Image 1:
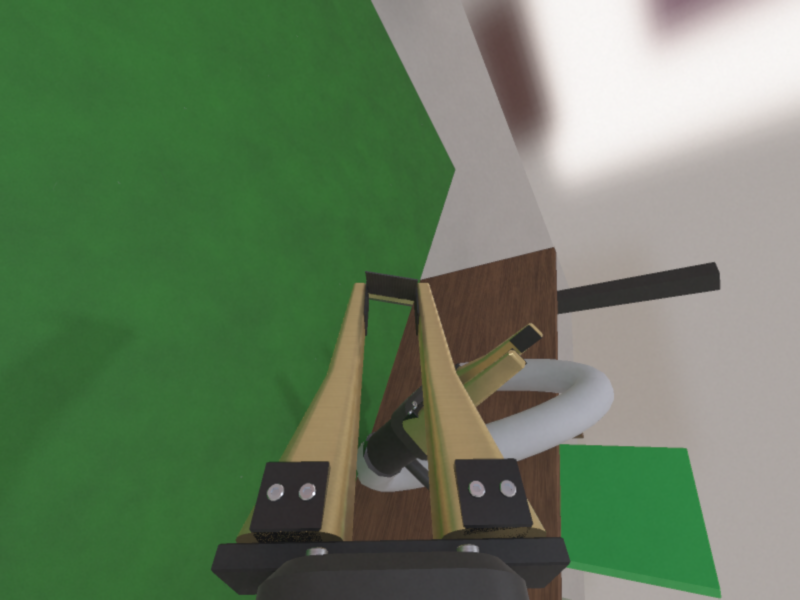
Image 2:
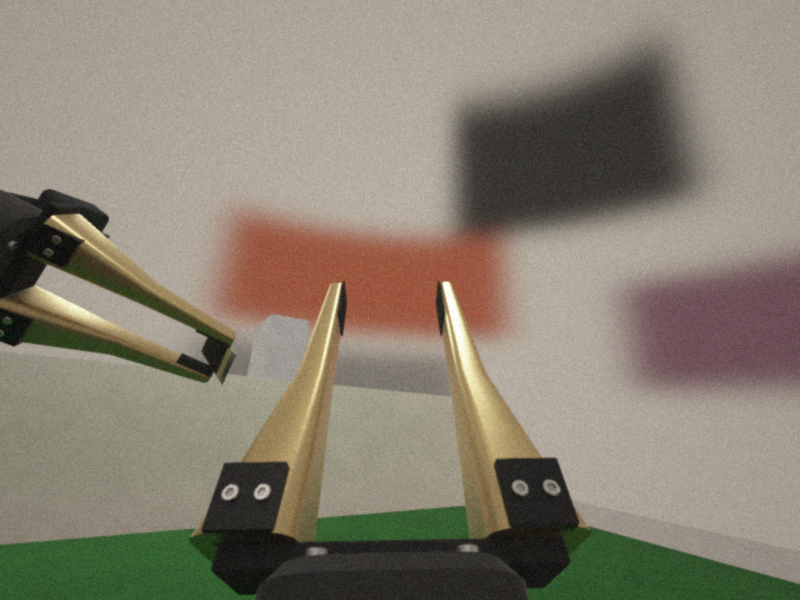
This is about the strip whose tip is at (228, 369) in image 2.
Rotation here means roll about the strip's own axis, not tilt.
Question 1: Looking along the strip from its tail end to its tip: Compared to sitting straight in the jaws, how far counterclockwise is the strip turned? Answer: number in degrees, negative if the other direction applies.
-10
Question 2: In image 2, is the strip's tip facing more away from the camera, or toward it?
toward
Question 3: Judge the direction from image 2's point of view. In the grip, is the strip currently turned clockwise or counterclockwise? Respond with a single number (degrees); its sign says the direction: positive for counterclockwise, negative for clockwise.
10
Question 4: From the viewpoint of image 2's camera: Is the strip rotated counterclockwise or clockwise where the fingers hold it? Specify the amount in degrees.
10° counterclockwise
